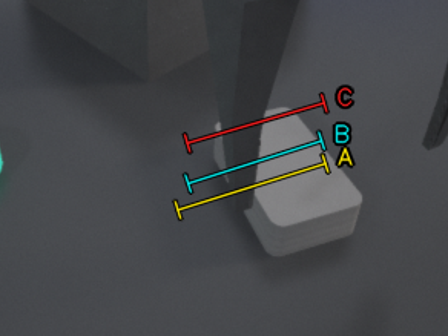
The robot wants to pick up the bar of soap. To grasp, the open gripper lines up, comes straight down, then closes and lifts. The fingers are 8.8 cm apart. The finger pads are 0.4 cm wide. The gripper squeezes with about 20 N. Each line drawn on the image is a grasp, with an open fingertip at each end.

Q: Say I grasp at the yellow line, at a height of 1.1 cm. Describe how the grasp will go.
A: It's held firmly, and lifts cleanly.
